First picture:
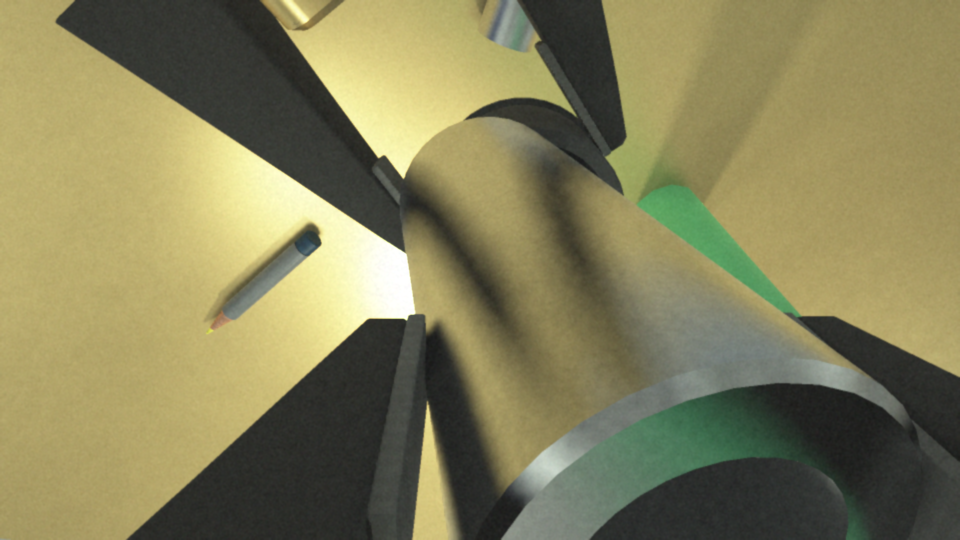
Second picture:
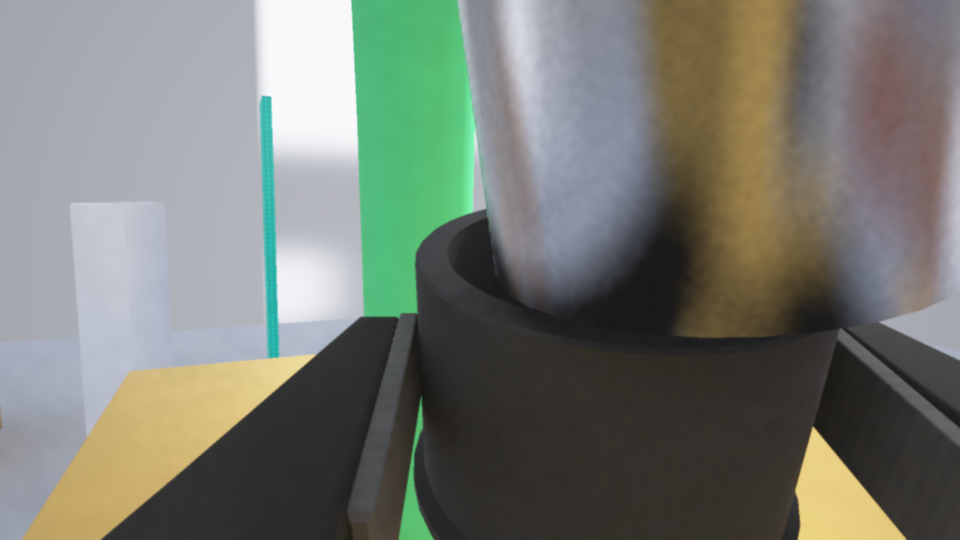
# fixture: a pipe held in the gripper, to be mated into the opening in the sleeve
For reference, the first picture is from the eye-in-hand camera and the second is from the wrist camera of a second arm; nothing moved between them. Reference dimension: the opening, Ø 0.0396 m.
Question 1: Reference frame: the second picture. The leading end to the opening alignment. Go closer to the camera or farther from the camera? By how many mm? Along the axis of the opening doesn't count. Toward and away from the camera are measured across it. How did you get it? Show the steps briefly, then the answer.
The second picture: leading end at (701, 246), opening at (615, 249)
The first picture: leading end at (485, 204), opening at (529, 224)
Let g be the gap along the axis, d the offset away from the second picture's camera, and s the offset to the right in the second picture
s ≈ 8.6 mm
In the second picture it looks 0.9 mm out along the axis: 0.94 g + 0.33 d - 0.02 s = 0.9
In the first picture it looks -7.2 mm out along the axis: 0.38 g + 0.93 d = -7.2
Solving: g = 4.5 mm, d = -9.6 mm
Answer: Farther, 9.6 mm
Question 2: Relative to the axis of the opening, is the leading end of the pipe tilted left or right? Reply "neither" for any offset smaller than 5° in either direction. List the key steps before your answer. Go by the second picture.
Leading end at (701, 246)
10 mm back along its center line: (699, 139)
If it were straight, that would be at (718, 139)
The difference has a component of 19.1 px left
At about 12.07 px/mm, that's 19.1 / 12.07 = 1.6 mm
Its back end leans asin(1.6 / 10) = 9° that way, so its leading end points right
Answer: Right
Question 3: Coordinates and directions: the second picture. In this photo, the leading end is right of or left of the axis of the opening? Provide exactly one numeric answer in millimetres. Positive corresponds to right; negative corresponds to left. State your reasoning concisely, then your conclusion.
Leading end at (701, 246), opening at (615, 249)
Gap along the axis ≈ 4.6 mm
Pushed straight in, it lands at (694, 290)
Its miss has a component of 83.2 px right
Scale that way ≈ 9.7 px/mm
Offset = 83.2 / 9.7 = 8.6 mm
Answer: 8.6
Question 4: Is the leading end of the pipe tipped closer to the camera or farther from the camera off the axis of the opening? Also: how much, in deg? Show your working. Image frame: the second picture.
Leading end at (701, 246)
10 mm back along its center line: (699, 139)
If it were straight, that would be at (718, 139)
The difference has a component of 0.5 px farther from the camera
At about 1.77 px/mm, that's 0.5 / 1.77 = 0.3 mm
Its back end leans asin(0.3 / 10) = 2° that way, so its leading end points closer to the camera
Answer: Closer, 2°
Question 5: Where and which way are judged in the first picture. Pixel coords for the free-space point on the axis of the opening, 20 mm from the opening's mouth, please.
(539, 259)
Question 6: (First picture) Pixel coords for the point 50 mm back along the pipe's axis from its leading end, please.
(547, 308)
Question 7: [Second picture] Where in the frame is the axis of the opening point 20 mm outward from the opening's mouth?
(632, 68)
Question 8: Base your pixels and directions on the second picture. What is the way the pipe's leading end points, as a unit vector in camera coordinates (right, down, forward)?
[0.14, 0.94, 0.30]
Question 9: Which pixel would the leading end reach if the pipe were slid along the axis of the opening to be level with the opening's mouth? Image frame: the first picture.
(485, 197)
